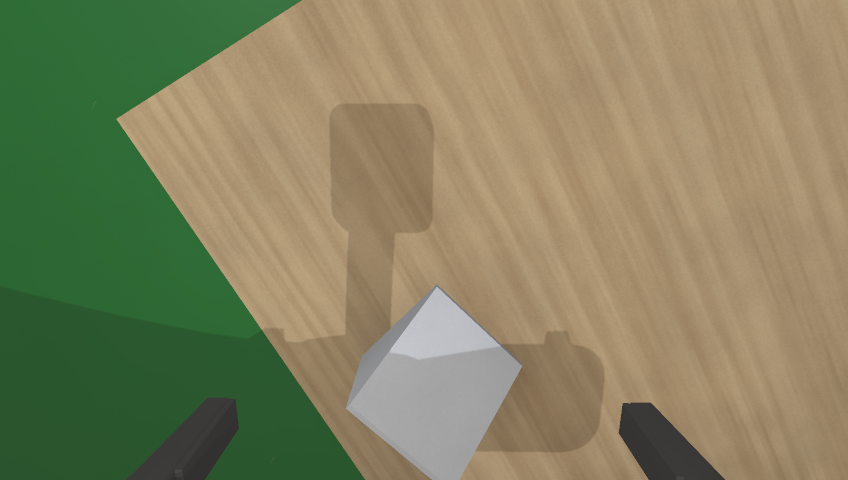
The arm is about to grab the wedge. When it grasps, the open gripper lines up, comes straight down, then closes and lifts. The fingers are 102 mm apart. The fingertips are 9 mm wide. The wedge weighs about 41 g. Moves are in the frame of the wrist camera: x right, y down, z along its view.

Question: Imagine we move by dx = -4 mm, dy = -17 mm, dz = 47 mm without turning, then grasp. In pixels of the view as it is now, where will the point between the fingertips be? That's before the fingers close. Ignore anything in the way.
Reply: [415, 318]

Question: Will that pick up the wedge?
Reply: No
